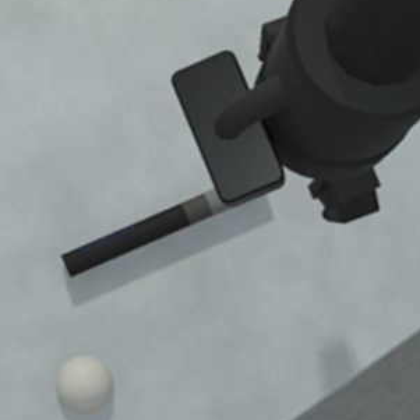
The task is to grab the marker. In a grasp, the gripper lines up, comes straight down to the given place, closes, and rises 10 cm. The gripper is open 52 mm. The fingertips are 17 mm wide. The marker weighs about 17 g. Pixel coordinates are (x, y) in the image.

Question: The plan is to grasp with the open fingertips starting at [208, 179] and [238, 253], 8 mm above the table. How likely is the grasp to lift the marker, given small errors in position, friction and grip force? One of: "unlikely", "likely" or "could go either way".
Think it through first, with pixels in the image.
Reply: Way in: clear.
The fingers overlap it by 8 mm from their tips.
Width at the pads: 16 mm
Once gripped, the pads press on it head-on.
Weight: about 17 g
Center of mass: [165, 223], 34 mm horizontally from the middle of where it's gripped
The pads can hold that.
Answer: likely
